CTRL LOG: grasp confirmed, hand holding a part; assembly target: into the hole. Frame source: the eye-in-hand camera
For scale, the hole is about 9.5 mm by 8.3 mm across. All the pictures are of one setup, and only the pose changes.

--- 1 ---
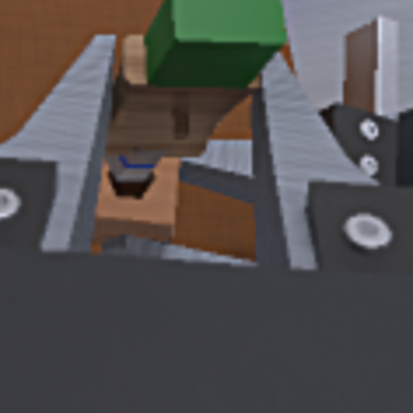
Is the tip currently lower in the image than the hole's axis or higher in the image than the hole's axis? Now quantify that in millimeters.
lower, 2.7 mm
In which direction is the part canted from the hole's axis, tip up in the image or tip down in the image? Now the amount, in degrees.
down, 1.9°
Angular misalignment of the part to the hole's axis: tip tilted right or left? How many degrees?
left, 12.5°
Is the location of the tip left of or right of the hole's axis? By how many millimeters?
left, 0.4 mm
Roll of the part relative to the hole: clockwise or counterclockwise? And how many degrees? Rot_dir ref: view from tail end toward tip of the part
counterclockwise, 9.0°
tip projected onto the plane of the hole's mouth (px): (128, 190)

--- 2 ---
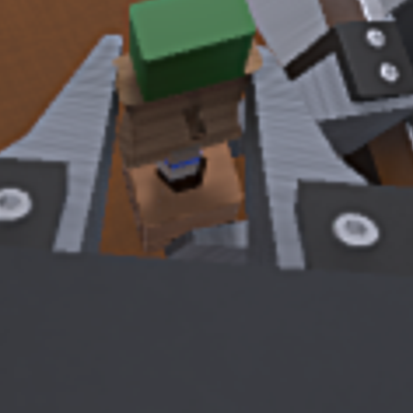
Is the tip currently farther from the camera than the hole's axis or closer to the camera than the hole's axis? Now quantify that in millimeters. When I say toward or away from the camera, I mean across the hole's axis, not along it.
farther, 0.8 mm
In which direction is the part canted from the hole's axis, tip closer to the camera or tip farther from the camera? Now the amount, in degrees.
0.0°
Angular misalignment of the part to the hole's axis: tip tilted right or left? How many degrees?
0.0°
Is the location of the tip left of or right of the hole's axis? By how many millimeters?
left, 1.1 mm
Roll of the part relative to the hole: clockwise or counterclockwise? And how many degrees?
counterclockwise, 0.7°
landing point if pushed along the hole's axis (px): (175, 161)
